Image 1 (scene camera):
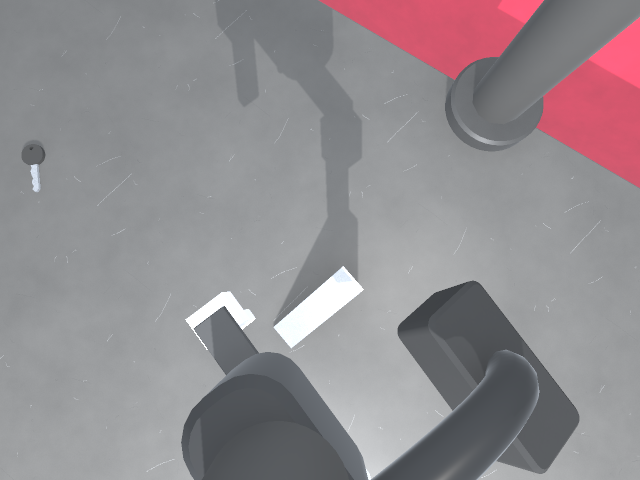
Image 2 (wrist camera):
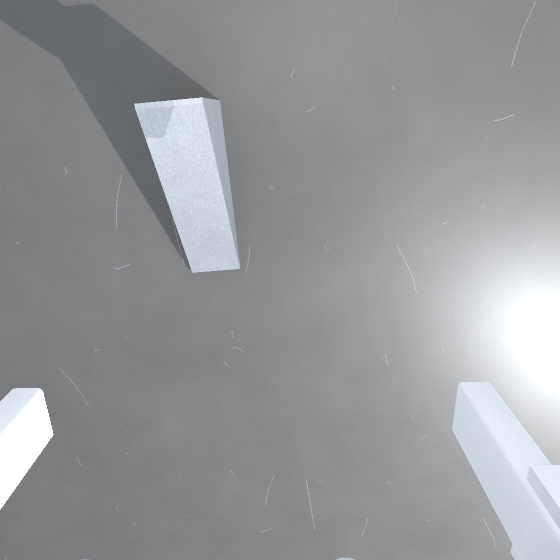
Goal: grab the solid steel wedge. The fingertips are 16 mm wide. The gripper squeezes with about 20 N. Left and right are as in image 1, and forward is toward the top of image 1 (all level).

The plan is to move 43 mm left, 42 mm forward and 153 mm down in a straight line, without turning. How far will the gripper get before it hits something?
About 142 mm
